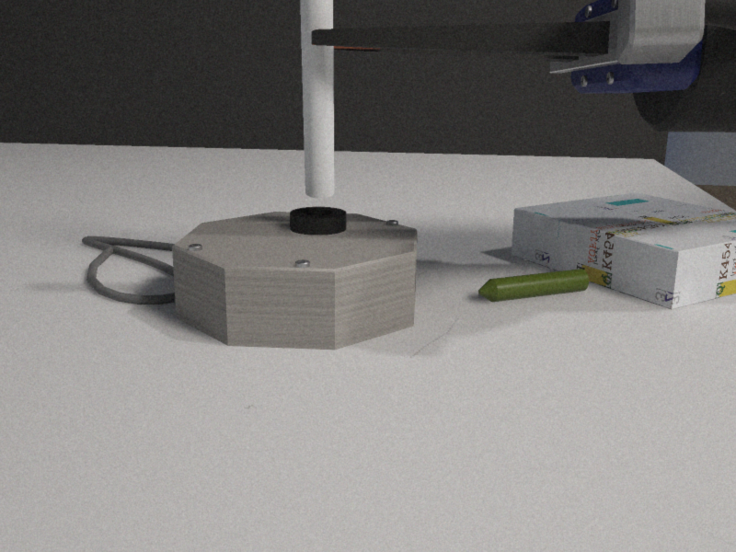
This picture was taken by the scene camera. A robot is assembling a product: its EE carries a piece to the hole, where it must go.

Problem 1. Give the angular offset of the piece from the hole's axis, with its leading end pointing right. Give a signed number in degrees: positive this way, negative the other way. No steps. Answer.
1

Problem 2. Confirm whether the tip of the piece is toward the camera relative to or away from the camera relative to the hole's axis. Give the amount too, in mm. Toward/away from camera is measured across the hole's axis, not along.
Can't tell exactly from this view: somewhere between 4.0 mm toward and 6.0 mm away. A closer look or another angle would help.

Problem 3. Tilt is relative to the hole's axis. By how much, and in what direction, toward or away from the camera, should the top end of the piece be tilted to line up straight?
14° away from the camera
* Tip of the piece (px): (319, 192)
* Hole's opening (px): (318, 212)
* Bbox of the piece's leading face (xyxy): [305, 186, 334, 198]
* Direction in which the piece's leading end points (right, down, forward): [-0.01, 0.87, 0.50]
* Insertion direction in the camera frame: [-0.01, 0.96, 0.28]
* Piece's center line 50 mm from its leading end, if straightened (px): (319, 81)
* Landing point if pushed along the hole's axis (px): (320, 212)
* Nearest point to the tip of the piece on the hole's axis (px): (317, 191)
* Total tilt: 14°
